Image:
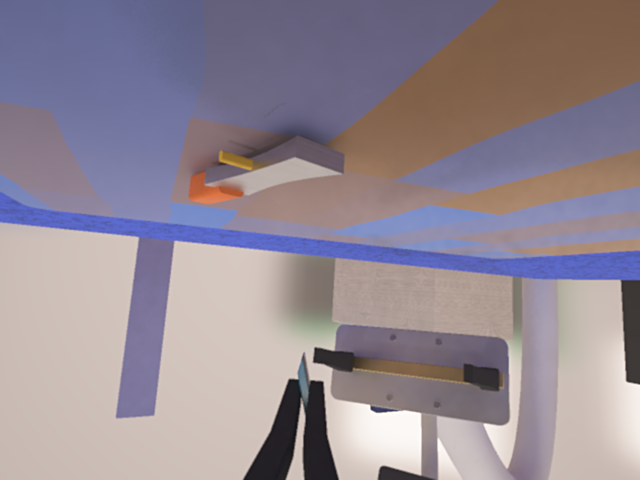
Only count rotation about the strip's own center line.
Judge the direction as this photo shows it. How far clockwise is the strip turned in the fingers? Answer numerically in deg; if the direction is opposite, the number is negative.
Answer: -14
